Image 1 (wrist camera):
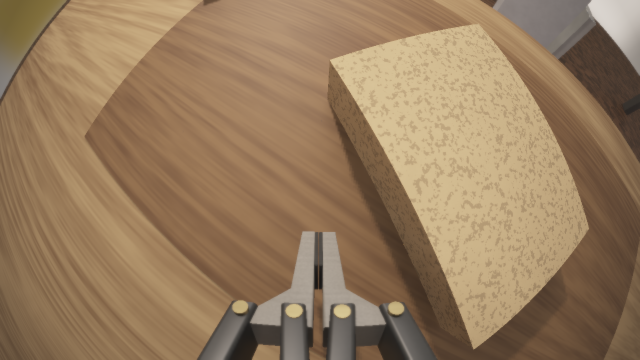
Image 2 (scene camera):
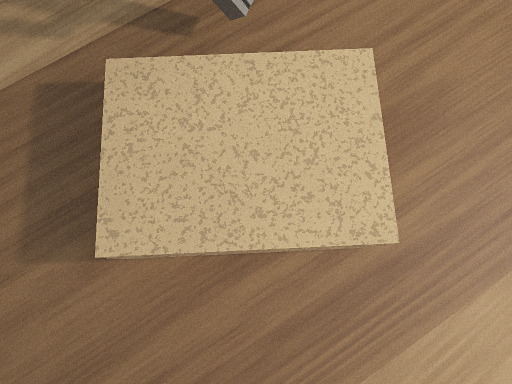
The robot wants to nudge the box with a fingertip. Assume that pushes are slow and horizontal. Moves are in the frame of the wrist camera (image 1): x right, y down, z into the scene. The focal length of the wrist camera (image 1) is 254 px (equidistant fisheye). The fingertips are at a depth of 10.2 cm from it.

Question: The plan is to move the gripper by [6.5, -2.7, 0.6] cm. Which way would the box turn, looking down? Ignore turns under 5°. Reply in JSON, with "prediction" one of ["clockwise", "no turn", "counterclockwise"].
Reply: {"prediction": "no turn"}

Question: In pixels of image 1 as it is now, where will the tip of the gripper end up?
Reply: [457, 179]
